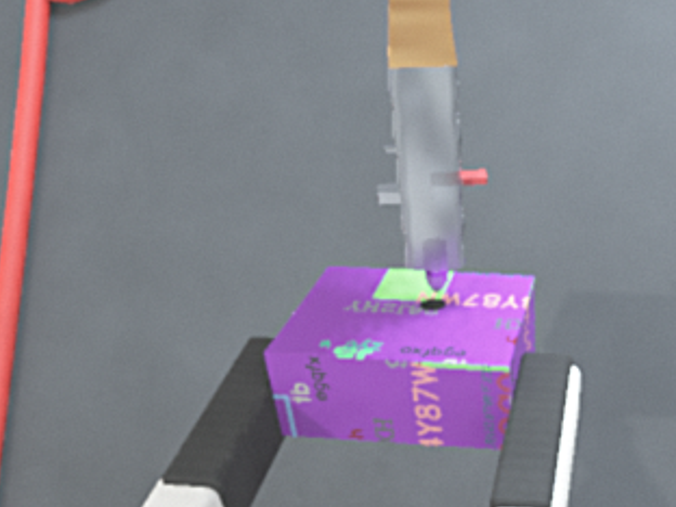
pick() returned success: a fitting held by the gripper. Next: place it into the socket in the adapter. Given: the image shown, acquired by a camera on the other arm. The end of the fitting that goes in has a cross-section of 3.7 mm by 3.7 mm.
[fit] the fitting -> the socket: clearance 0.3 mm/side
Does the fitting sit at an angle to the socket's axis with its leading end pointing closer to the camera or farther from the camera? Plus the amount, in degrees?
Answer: 8° farther
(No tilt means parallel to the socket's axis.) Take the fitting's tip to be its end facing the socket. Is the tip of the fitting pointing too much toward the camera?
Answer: No
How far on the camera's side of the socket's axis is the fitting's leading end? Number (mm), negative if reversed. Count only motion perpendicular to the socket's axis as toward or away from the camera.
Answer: -0.9
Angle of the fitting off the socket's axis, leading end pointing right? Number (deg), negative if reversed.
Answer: -1
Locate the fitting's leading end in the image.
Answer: (437, 288)
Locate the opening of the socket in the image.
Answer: (432, 304)
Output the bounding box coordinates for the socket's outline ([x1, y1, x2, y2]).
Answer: [419, 298, 446, 311]
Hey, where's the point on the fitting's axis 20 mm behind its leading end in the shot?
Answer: (430, 180)
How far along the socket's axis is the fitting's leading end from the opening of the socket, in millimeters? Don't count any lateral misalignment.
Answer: 2.4 mm
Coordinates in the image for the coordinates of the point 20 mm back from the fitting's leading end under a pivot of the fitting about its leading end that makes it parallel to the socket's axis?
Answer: (427, 173)
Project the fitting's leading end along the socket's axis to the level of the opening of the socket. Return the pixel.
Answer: (438, 301)
